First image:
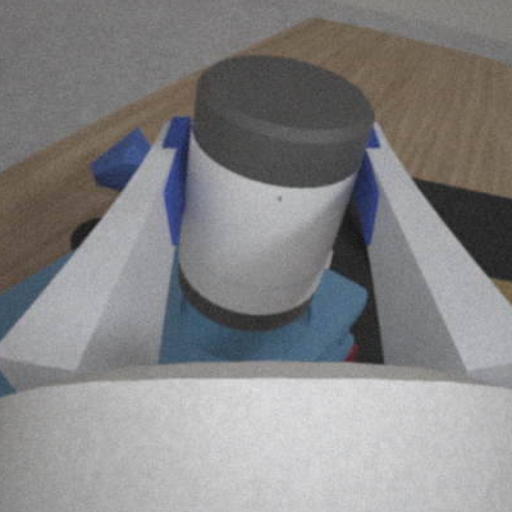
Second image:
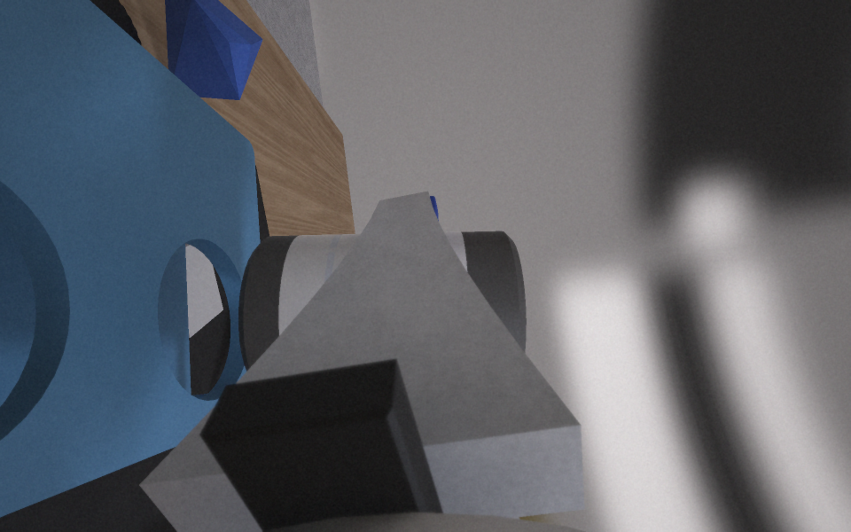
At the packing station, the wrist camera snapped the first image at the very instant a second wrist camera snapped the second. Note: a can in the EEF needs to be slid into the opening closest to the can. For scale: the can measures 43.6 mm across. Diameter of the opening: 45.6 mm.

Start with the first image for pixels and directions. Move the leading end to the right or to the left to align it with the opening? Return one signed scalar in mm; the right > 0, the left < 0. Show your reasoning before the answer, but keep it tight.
Leading end at [246, 280], opening at [245, 308]
Gap along the axis ≈ 17.2 mm
Pushed straight in, it lands at [245, 312]
Its miss has a component of 0.4 px to the left
Scale that way ≈ 2.92 px/mm
Offset = 0.4 / 2.92 = 0.1 mm
So: 0.1
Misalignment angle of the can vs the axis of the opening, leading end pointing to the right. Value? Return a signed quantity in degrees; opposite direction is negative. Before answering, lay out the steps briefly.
Leading end at [246, 280]
50 mm back along its center line: [275, 149]
If it were straight, that would be at [250, 147]
The difference has a component of 25.6 px to the right
At about 3.92 px/mm, that's 25.6 / 3.92 = 6.5 mm
Its rear end leans asin(6.5 / 50) = 7° that way, so its leading end points to the left
So: -7
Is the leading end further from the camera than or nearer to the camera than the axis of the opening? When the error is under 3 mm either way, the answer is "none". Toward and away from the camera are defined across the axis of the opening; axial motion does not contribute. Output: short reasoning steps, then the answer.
The first image: leading end at [246, 280], opening at [245, 308]
The second image: leading end at [267, 314], opening at [211, 317]
Let g be the gap along the axis, d the offset away from the first image's camera, and s the offset to the right in the first image
s ≈ -0.1 mm
In the first image it looks 9.1 mm out along the axis: 0.62 g + 0.78 d = 9.1
In the second image it looks 14.0 mm out along the axis: 0.87 g + 0.42 d + 0.27 s = 14.0
Solving: g = 17.0 mm, d = -1.9 mm
So: none
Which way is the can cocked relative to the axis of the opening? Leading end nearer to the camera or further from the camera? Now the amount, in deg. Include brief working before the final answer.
If it were straight, the can would be seen about 42° from end-on
It's seen about 43° from end-on
Its rear end leans 43 - 42 = 1° further from the camera, so its leading end points nearer to the camera
So: nearer, 1 degree
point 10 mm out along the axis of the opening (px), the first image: [246, 289]
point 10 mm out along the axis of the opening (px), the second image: [245, 313]
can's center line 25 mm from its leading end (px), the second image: [357, 312]
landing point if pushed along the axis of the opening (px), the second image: [208, 321]
